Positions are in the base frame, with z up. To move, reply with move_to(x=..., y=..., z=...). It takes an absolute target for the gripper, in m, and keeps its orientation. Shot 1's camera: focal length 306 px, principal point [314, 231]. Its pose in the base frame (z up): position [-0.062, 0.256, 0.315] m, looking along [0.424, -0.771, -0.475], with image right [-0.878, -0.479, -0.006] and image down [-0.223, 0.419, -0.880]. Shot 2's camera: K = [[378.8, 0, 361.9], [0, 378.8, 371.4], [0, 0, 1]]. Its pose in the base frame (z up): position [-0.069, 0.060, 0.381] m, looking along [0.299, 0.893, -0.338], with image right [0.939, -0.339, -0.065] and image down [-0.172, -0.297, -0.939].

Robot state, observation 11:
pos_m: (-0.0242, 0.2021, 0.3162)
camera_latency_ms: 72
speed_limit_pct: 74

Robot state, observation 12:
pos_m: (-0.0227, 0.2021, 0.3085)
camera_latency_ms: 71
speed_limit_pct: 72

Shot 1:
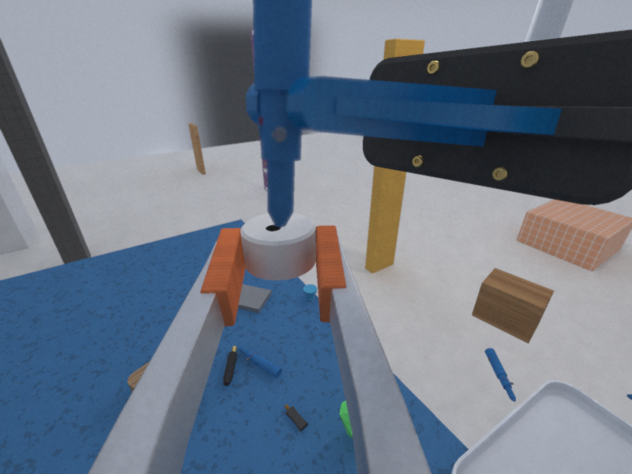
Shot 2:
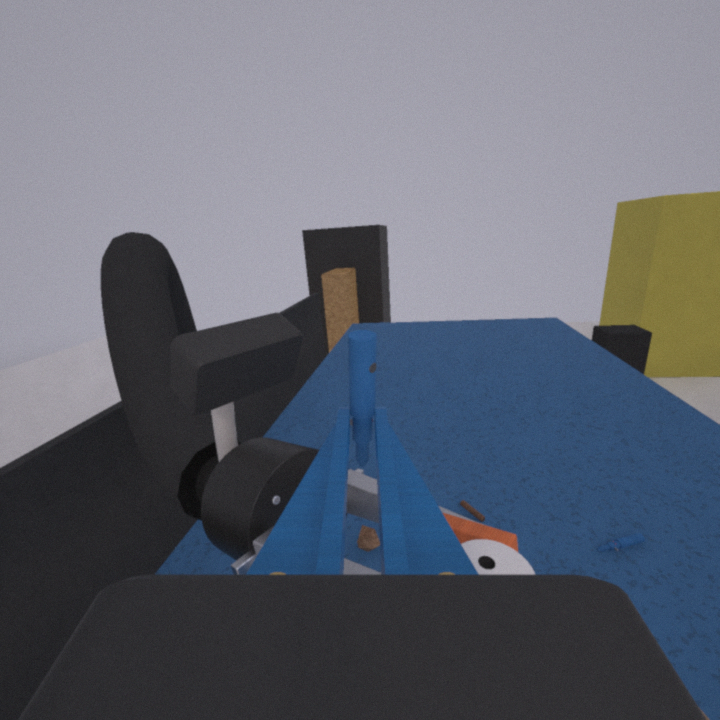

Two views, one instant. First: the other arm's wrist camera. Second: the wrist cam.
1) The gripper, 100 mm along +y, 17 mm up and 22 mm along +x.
move_to(x=-0.0007, y=0.3021, z=0.3255)
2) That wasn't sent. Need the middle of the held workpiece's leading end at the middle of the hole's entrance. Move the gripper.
move_to(x=0.0136, y=0.1574, z=0.2781)
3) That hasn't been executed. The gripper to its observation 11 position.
move_to(x=-0.0242, y=0.2021, z=0.3162)
